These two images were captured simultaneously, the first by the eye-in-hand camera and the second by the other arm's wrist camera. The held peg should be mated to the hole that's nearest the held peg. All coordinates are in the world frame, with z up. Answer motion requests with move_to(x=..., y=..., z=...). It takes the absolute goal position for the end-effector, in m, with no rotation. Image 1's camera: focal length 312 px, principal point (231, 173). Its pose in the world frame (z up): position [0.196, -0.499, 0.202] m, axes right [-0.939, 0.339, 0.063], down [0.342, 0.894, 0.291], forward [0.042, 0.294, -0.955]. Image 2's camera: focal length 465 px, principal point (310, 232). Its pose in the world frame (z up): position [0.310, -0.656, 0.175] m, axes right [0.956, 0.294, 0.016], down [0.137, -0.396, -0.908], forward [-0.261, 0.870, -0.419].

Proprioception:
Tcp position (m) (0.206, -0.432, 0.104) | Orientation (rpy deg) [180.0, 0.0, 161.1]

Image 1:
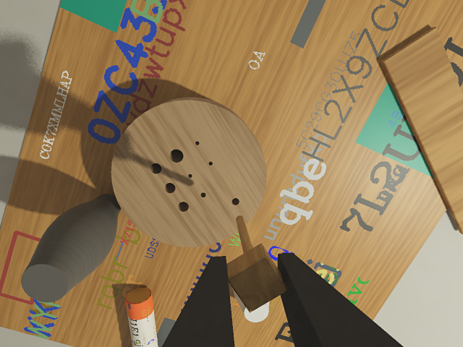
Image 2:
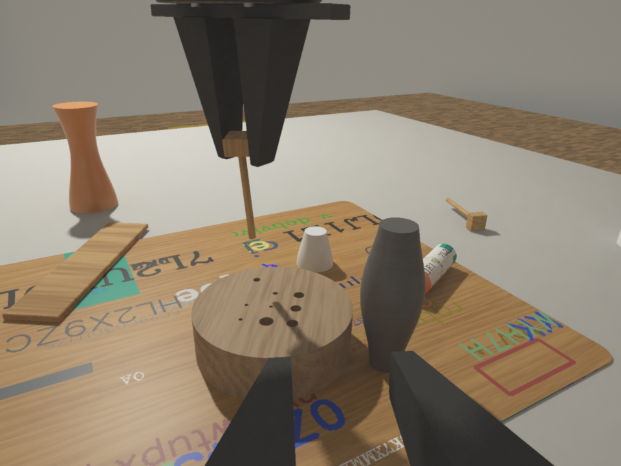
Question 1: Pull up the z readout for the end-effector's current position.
0.104 m
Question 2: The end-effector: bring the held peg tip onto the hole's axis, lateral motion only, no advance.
move_to(x=0.207, y=-0.430, z=0.104)
